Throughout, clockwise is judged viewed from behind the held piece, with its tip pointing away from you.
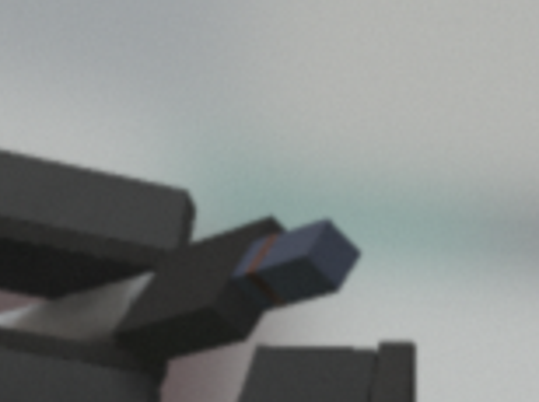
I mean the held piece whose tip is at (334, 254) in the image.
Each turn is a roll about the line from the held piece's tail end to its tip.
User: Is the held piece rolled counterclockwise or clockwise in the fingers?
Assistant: Counterclockwise
